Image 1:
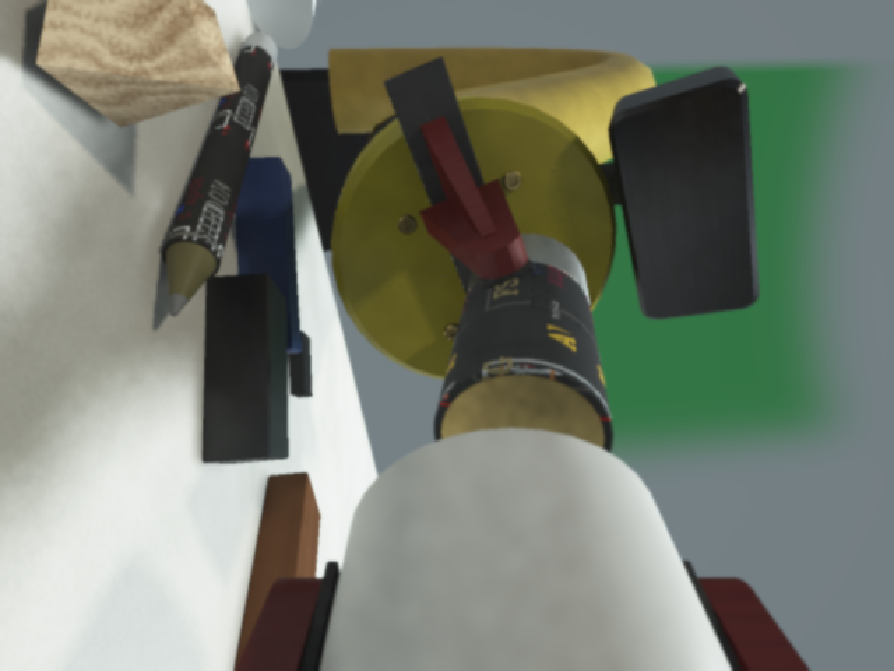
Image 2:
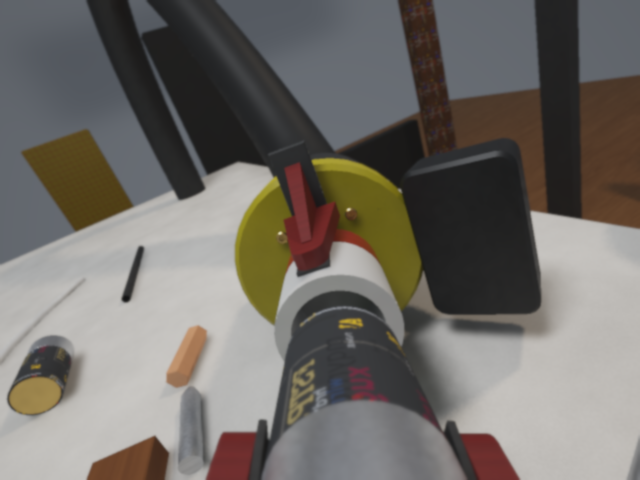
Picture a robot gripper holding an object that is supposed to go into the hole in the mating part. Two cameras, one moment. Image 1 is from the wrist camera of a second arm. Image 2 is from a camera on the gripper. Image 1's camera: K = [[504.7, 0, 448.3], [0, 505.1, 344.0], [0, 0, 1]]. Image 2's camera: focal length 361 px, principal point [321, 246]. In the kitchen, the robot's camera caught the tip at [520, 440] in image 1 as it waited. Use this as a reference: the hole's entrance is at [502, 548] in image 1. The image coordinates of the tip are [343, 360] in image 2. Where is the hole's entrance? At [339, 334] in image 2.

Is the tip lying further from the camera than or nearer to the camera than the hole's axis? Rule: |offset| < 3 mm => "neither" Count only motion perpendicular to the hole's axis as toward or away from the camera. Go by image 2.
Nearer
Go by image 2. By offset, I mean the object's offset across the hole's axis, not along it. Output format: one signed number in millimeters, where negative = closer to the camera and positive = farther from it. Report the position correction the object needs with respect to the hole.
4
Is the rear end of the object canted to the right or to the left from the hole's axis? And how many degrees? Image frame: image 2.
1° right
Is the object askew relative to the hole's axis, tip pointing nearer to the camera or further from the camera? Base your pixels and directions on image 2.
Further
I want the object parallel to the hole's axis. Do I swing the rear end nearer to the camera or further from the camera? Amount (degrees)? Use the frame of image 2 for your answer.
9° further
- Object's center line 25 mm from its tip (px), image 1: [524, 347]
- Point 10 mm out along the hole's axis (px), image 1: [495, 484]
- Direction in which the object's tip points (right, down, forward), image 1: [-0.15, 0.54, -0.83]
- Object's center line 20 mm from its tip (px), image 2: [351, 416]
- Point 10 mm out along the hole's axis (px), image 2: [341, 356]
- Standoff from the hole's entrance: 17 mm
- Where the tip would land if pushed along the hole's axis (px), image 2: [339, 320]
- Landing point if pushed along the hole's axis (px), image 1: [539, 539]
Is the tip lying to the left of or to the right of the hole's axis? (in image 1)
Right
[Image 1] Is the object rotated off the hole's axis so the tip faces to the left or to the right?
Left
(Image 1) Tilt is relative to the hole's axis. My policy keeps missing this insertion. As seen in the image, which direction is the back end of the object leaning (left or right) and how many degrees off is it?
Right, 9 degrees
